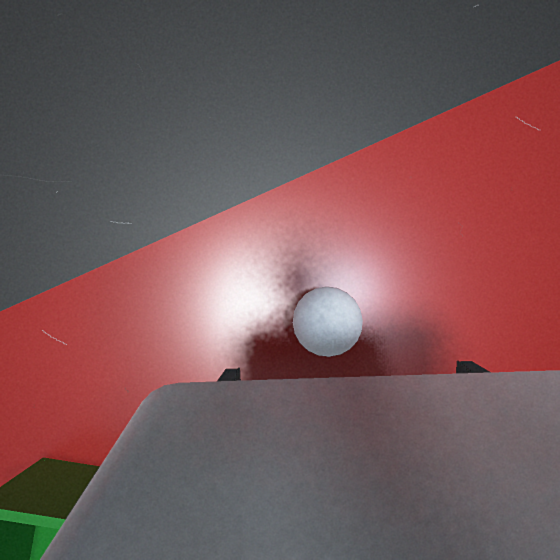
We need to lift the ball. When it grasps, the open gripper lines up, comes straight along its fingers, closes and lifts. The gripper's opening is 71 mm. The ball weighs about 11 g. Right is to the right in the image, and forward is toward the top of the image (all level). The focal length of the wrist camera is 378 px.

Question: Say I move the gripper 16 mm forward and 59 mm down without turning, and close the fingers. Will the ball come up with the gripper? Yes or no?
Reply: Yes
